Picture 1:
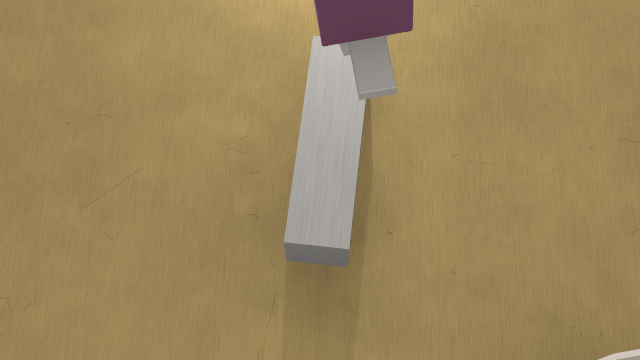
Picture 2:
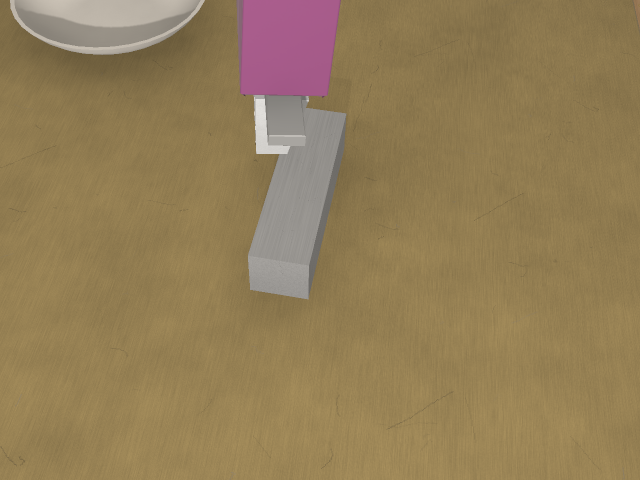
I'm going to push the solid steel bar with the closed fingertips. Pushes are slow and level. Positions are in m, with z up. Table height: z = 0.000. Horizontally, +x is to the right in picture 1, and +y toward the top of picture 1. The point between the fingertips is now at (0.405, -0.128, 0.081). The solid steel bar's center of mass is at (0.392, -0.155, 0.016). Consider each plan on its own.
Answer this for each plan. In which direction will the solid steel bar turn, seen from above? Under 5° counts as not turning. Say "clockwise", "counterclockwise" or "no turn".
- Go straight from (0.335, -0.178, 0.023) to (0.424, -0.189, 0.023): counterclockwise
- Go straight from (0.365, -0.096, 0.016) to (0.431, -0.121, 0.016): clockwise
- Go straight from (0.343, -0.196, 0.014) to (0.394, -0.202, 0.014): counterclockwise
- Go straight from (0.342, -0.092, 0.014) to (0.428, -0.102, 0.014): clockwise
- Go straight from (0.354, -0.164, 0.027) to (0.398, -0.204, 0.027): counterclockwise
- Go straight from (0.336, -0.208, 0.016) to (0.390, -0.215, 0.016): counterclockwise
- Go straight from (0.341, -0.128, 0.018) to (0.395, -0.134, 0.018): clockwise
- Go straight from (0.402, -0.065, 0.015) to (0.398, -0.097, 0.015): no turn
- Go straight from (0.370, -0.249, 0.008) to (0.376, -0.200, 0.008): no turn
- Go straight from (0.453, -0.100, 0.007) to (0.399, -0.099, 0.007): counterclockwise
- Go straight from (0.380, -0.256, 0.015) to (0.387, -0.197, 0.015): no turn
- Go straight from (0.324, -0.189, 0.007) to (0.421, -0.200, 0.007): counterclockwise
